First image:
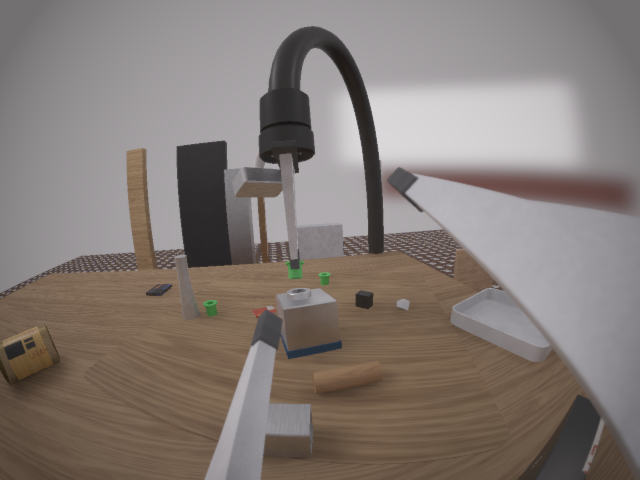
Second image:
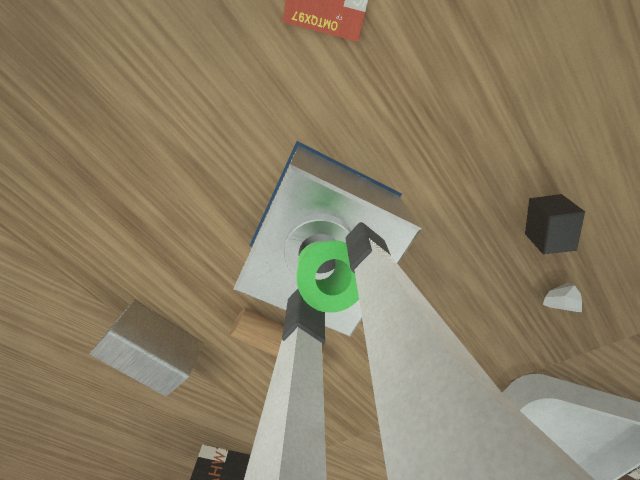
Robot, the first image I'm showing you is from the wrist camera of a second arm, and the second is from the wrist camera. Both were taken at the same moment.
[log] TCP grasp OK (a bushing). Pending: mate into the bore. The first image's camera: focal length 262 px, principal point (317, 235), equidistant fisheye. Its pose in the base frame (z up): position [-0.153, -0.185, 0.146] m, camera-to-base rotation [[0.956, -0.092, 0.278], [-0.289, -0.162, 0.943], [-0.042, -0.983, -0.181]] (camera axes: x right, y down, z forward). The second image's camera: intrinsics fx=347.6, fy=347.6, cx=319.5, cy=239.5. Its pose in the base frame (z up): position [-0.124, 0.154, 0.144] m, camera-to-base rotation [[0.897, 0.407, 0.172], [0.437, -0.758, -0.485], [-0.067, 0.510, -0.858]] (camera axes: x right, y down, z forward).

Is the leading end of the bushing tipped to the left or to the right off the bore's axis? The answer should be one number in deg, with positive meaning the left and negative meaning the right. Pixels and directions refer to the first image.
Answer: 1

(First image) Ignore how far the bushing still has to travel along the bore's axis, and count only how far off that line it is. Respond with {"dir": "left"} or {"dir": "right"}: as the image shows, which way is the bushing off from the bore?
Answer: {"dir": "left"}

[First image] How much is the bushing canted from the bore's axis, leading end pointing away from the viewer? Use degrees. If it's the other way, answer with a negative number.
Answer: -19

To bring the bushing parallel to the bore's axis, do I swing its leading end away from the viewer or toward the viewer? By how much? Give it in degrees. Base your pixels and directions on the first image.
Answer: away, 19°

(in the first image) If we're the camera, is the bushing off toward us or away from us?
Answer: away from us

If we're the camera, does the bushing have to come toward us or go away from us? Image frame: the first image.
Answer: toward us
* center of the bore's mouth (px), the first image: (298, 290)
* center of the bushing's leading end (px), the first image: (295, 278)
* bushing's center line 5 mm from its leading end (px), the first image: (295, 273)
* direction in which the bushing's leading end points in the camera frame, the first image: [0.09, 0.95, -0.29]
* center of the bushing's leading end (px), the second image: (320, 264)
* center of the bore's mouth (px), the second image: (320, 254)
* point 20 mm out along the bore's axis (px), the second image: (320, 280)
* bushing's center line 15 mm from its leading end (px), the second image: (330, 274)
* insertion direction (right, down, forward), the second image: [0.01, -0.40, 0.92]
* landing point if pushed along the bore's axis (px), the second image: (320, 246)
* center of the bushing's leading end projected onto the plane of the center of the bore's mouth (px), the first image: (296, 290)
